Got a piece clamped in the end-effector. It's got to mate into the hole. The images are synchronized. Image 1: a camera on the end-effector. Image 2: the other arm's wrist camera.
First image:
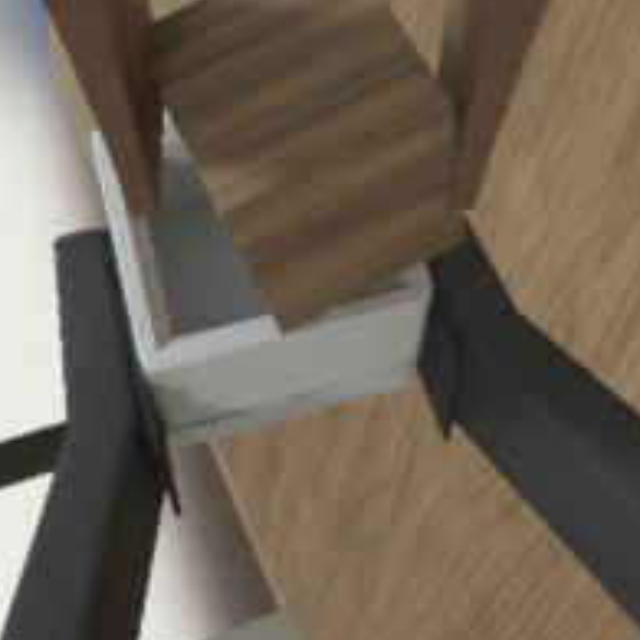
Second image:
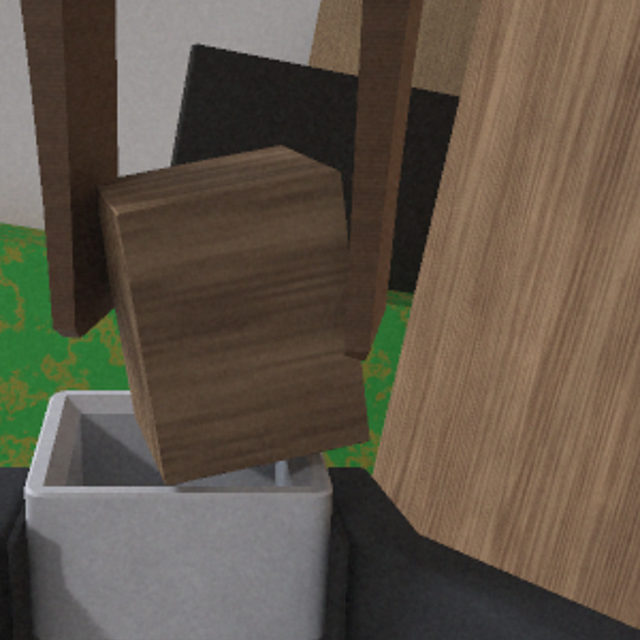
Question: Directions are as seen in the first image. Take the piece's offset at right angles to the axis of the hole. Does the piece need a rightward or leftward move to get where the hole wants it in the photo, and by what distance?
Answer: Leftward, 8 mm
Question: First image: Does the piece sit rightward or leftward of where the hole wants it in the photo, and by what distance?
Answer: Rightward, 8 mm
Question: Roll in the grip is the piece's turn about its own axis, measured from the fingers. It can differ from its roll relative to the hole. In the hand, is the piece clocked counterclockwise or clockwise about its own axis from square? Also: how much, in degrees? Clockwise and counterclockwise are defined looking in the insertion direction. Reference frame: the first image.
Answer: counterclockwise, 25°
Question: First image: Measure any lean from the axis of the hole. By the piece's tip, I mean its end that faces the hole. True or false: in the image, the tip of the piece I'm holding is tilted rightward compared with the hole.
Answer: True
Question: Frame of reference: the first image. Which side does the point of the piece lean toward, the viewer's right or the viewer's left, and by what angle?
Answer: The viewer's right, 9°
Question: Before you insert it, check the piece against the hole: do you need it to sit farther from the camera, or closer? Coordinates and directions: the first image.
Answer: Farther
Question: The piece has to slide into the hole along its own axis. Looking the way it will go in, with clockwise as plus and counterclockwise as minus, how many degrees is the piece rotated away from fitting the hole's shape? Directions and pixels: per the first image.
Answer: -10°
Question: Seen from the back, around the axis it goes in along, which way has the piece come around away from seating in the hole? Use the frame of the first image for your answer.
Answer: Counterclockwise
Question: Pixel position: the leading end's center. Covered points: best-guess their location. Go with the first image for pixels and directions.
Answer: [328, 208]
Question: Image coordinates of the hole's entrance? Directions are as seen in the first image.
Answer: [256, 207]
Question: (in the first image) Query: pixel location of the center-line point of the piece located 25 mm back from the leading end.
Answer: [291, 92]
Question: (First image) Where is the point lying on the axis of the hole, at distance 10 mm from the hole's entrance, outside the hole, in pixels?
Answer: [252, 163]
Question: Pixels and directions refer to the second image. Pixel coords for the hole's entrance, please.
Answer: [178, 436]
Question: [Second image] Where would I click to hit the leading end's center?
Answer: [245, 429]
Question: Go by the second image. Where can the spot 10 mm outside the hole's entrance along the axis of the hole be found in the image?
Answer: [178, 357]
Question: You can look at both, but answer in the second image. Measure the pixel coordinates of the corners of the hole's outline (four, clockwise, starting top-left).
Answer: [80, 399], [277, 400], [294, 479], [62, 479]
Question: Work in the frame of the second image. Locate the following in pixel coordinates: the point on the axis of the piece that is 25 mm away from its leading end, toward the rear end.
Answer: [213, 220]
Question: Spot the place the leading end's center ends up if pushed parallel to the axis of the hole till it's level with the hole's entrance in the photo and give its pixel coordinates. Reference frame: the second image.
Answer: [244, 448]
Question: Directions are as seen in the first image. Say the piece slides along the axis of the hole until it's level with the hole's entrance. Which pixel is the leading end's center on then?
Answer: [328, 218]
